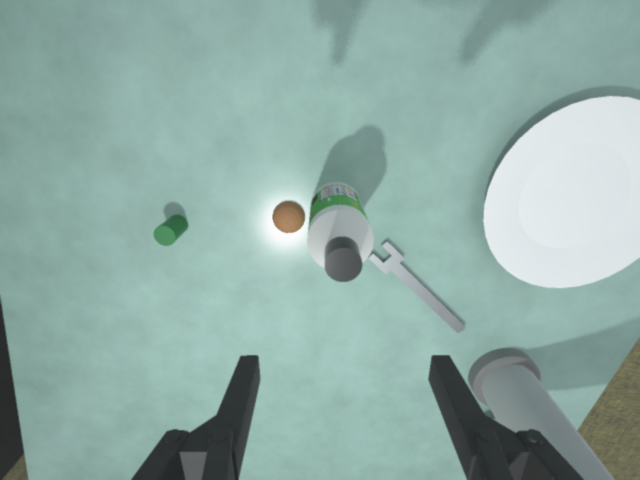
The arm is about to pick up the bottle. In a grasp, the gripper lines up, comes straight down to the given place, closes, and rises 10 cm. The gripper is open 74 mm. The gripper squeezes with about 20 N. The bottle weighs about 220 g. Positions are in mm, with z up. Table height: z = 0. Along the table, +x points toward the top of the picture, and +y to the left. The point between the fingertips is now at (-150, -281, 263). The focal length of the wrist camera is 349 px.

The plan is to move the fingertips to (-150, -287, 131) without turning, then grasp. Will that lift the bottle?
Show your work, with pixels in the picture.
Open fingertips: (294, 249) and (388, 248)
Their height above the table: 131 mm
Way in: clear.
The fingers overlap it by 22 mm from their tips.
Width at the pads: 27 mm
Once gripped, the pads press on it head-on.
Weight: about 220 g
Center of mass: (338, 225), 4 mm horizontally from the middle of where it's gripped
The pads can hold that.
Answer: Yes.
